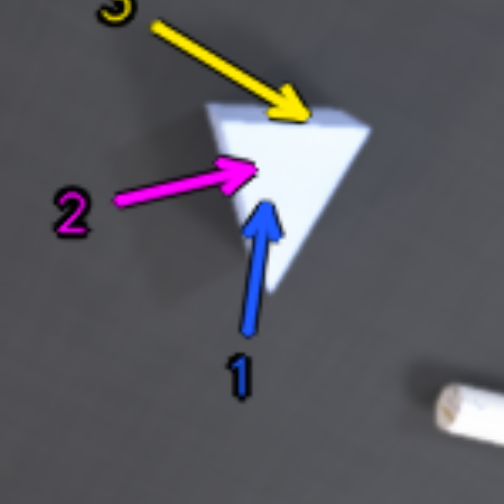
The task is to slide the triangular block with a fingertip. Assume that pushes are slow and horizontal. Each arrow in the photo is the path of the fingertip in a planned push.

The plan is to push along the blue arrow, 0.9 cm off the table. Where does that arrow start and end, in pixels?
From (247, 331) to (265, 207)

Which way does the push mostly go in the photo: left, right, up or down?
up

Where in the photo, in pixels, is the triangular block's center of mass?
(275, 172)

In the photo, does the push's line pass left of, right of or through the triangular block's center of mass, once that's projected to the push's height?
Through it

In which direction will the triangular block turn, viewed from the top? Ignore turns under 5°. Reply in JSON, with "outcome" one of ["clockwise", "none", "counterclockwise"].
{"outcome": "none"}
